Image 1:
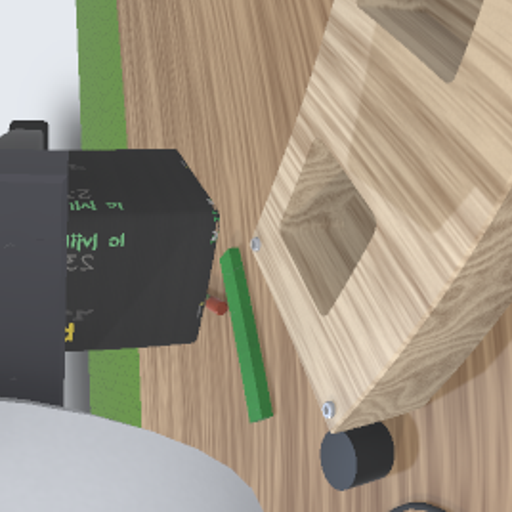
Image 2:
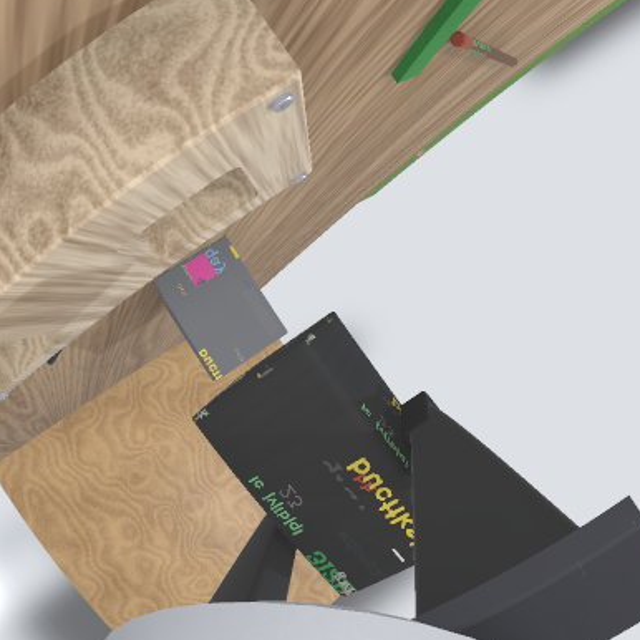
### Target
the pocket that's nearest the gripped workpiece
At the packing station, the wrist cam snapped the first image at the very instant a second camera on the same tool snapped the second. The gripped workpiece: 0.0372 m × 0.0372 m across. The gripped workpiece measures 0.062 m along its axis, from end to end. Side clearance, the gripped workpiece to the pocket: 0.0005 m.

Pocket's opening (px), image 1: (321, 227)
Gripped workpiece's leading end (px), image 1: (186, 242)
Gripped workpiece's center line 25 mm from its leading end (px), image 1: (84, 247)
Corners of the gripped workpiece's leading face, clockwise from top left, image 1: (175, 146), (221, 214), (195, 346), (160, 263)
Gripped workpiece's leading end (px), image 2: (266, 361)
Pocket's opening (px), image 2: (192, 220)
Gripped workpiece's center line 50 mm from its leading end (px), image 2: (377, 505)
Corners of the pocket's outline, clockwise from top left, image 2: (111, 254), (238, 164), (259, 195), (159, 264)
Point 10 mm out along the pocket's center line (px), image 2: (211, 250)
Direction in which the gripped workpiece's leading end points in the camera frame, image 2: [-0.57, -0.82, -0.09]
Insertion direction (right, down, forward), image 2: [-0.55, -0.83, -0.07]
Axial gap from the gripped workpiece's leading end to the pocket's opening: 42.9 mm
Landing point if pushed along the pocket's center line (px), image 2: (179, 223)
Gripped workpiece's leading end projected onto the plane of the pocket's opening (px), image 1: (332, 232)
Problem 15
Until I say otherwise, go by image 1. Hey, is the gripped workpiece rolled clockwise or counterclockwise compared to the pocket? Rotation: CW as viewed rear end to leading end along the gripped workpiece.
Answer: Counterclockwise
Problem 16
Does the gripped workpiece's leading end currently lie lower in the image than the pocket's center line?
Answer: Yes
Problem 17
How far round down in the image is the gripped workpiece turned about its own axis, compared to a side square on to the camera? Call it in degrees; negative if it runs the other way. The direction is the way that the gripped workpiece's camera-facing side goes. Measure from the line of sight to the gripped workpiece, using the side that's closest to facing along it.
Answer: 33
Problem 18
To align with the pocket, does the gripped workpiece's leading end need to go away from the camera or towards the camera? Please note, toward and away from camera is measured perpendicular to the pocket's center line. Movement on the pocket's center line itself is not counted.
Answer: Away
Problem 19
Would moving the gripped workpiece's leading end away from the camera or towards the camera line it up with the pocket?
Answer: Away
